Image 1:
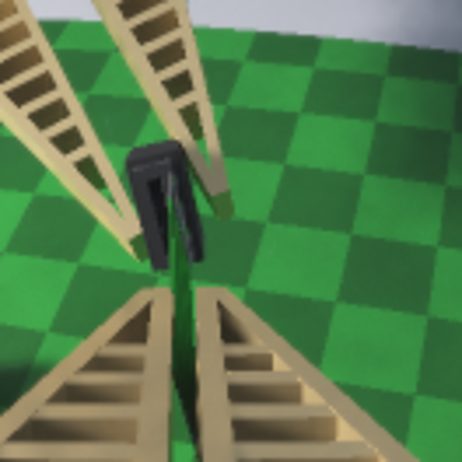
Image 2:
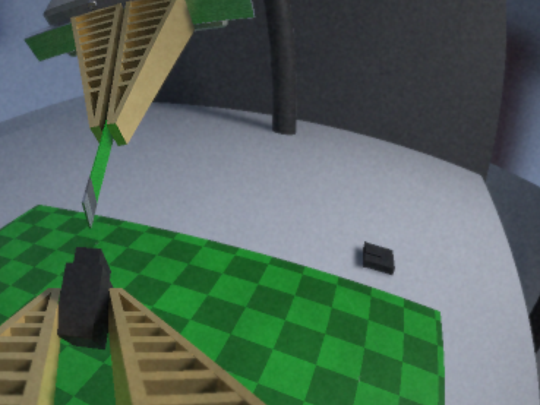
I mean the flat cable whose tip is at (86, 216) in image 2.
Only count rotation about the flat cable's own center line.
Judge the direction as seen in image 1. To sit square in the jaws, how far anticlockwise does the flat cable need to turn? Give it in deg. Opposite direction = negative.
-13.3
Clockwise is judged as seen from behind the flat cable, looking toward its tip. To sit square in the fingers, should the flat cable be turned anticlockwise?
No
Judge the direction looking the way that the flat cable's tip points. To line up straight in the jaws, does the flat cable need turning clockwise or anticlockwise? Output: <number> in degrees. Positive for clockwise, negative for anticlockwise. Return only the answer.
13.3
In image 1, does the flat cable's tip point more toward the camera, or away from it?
Away
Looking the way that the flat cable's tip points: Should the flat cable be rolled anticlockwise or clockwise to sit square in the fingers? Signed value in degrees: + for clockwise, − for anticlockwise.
13.3
